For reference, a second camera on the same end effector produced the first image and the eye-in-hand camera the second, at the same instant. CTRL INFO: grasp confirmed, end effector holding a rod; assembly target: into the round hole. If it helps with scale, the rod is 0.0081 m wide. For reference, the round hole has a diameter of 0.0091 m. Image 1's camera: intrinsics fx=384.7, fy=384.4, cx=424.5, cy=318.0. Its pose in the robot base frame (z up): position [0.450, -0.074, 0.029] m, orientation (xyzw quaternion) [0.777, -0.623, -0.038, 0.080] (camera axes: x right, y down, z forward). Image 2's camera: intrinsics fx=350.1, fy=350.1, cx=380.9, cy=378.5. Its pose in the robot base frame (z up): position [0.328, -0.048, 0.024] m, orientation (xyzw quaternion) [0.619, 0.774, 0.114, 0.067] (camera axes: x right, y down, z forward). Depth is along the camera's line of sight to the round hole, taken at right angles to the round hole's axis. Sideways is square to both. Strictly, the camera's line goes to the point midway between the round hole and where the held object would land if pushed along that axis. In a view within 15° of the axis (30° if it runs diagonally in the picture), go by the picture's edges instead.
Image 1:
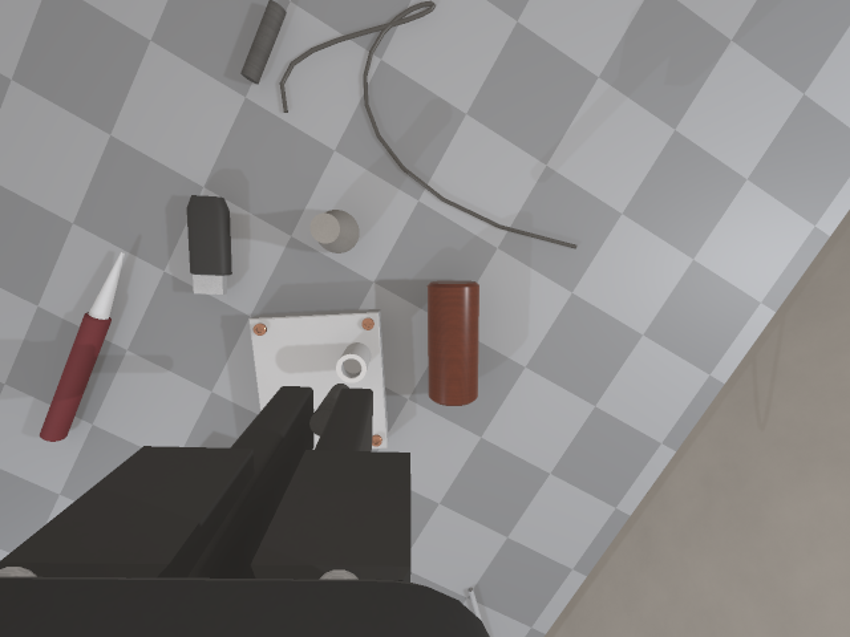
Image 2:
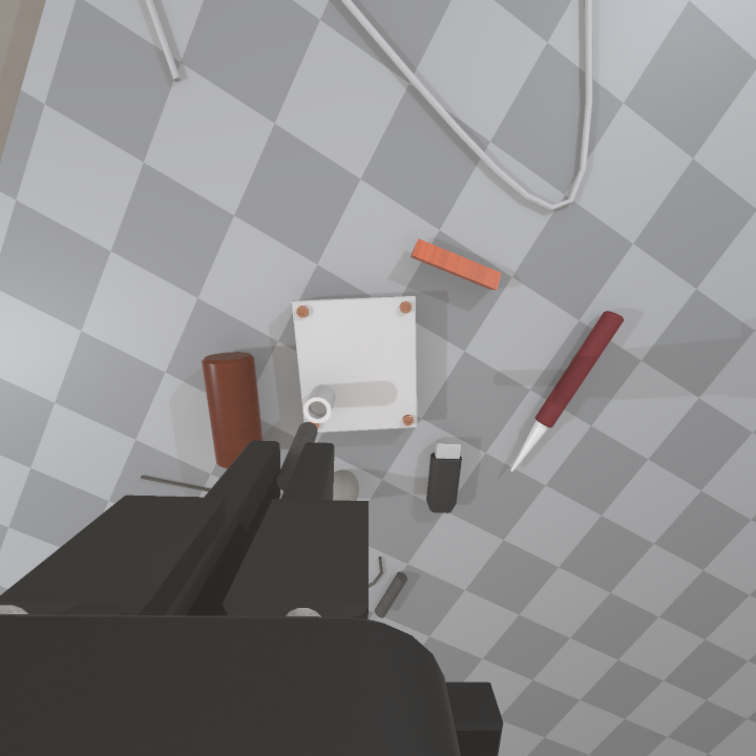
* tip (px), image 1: (340, 393)
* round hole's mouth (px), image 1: (351, 368)
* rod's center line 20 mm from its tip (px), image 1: (331, 409)
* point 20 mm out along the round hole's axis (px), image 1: (343, 383)
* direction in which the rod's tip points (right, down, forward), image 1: [-0.07, -0.07, 1.00]
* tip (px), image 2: (307, 430)
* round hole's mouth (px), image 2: (317, 410)
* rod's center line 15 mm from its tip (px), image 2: (300, 450)
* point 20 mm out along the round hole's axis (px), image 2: (311, 426)
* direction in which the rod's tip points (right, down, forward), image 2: [-0.01, -0.36, 0.93]
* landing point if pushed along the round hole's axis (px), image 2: (317, 408)
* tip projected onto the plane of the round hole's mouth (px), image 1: (351, 371)
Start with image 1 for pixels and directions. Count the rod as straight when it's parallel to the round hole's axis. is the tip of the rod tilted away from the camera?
yes
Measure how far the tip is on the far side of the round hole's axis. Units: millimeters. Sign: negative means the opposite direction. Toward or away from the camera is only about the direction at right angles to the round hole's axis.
1.2
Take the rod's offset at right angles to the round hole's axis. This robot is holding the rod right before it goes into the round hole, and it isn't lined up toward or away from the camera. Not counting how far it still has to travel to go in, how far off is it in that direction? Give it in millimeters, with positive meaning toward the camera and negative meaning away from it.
-1.2 mm
